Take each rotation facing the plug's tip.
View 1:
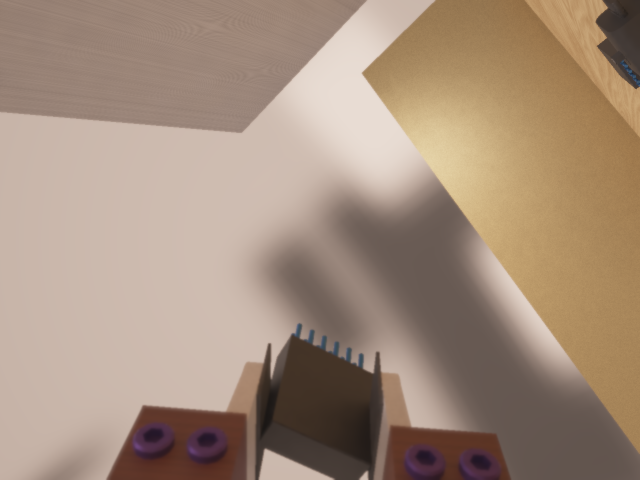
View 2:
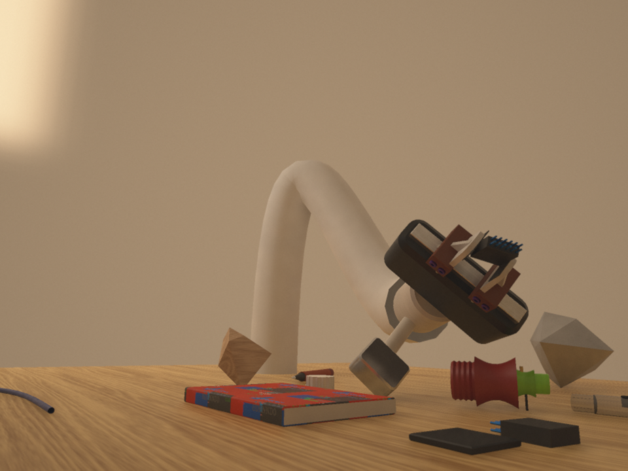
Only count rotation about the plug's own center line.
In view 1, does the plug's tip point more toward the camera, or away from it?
away
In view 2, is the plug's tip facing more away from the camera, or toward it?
toward
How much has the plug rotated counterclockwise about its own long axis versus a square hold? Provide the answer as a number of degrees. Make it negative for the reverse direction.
+25
